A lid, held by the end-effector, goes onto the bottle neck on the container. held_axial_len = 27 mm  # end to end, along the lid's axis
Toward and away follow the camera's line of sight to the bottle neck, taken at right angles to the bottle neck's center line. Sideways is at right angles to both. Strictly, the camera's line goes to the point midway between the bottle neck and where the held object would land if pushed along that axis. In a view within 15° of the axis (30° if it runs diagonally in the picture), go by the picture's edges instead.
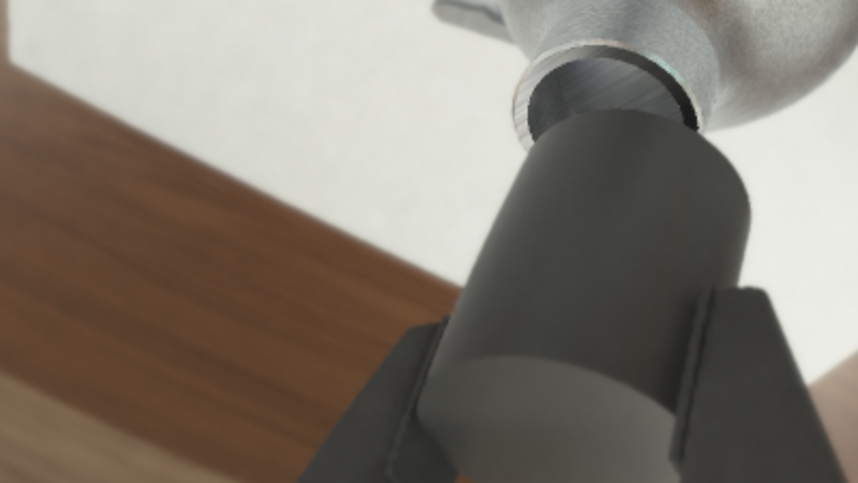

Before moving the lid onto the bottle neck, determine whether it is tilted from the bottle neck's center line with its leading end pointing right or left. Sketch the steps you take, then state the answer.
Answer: Leading end at x=633, y=206
20 mm back along its center line: x=579, y=372
If it were straight, that would be at x=585, y=374
The difference has a component of 6.2 px left
At about 11.74 px/mm, that's 6.2 / 11.74 = 0.5 mm
Its rear end leans asin(0.5 / 20) = 1° that way, so its leading end points right
Answer: right
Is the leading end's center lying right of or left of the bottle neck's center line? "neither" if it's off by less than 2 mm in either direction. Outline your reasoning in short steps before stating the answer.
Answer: Leading end at x=633, y=206, bottle neck at x=604, y=127
Gap along the axis ≈ 7.3 mm
Pushed straight on, it lands at x=649, y=158
Its miss has a component of 53.4 px right
Scale that way ≈ 9.49 px/mm
Offset = 53.4 / 9.49 = 5.6 mm
Answer: right
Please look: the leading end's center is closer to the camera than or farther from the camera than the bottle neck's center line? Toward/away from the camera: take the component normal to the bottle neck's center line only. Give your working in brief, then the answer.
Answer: Leading end at x=633, y=206, bottle neck at x=604, y=127
Gap along the axis ≈ 7.3 mm
Pushed straight on, it lands at x=649, y=158
Its miss has a component of 14.8 px farther from the camera
Scale that way ≈ 7.46 px/mm
Offset = 14.8 / 7.46 = 2.0 mm
Answer: farther
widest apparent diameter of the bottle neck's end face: 187 px
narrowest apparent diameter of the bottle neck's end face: 149 px
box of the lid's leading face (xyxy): [521, 107, 751, 288]
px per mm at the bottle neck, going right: 9.6
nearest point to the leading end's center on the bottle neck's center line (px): x=584, y=174
